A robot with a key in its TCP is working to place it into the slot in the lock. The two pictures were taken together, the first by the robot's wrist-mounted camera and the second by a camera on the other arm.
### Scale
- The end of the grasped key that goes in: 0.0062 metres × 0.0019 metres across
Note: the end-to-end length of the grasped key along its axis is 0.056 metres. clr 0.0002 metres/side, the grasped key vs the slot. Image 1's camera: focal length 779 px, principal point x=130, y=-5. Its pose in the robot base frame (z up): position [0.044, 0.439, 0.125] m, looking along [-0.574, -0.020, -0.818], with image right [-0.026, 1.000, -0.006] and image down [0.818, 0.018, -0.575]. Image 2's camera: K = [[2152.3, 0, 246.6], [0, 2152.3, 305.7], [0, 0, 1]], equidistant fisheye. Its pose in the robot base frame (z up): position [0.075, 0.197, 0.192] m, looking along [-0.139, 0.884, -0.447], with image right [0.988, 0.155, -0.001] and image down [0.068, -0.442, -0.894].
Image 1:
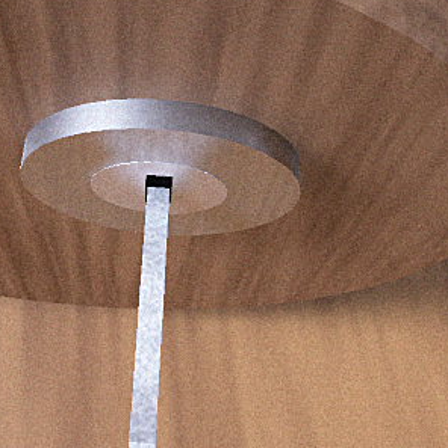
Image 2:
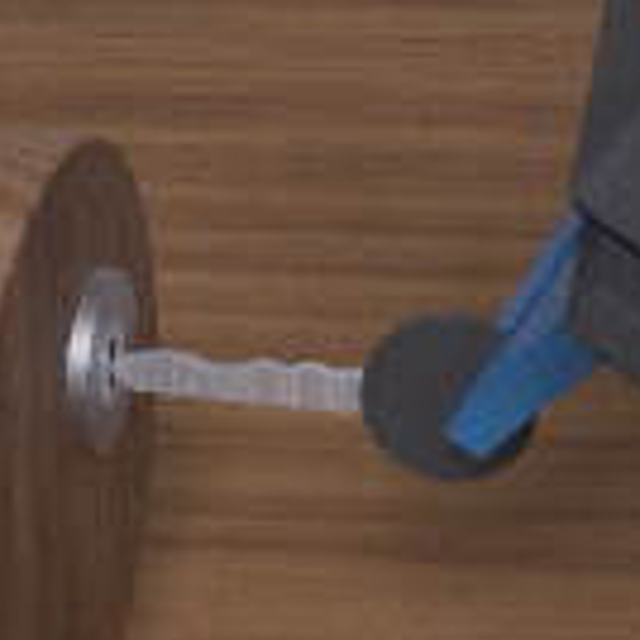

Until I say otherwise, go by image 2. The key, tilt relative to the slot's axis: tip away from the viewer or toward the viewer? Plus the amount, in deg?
0.0°
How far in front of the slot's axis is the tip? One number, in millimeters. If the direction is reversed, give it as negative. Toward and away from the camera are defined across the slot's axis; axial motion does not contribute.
-0.1
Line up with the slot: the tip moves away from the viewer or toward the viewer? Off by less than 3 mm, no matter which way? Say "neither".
neither
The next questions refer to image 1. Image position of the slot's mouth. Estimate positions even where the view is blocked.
x=158, y=189
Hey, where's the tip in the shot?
x=158, y=191
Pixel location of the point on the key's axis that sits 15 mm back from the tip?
x=146, y=375
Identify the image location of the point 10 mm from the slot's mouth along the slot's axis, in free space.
x=151, y=306
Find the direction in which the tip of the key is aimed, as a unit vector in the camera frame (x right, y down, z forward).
[0.08, -0.82, 0.57]
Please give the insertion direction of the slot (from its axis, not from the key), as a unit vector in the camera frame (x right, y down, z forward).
[0.08, -0.82, 0.57]
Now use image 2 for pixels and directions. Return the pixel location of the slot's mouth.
x=112, y=363
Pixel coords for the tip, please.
x=113, y=364
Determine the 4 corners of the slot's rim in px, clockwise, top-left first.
x=113, y=336, x=115, y=381, x=110, y=389, x=109, y=345
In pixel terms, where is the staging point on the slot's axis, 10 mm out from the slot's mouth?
x=186, y=370
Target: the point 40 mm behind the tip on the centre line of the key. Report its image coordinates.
x=414, y=394
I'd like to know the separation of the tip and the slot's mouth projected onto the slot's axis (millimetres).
0.2 mm
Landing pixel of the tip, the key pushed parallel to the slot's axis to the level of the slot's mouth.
x=112, y=364
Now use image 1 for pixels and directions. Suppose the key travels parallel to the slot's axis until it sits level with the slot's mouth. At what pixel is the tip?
x=158, y=189
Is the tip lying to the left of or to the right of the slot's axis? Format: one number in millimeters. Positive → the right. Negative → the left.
0.0
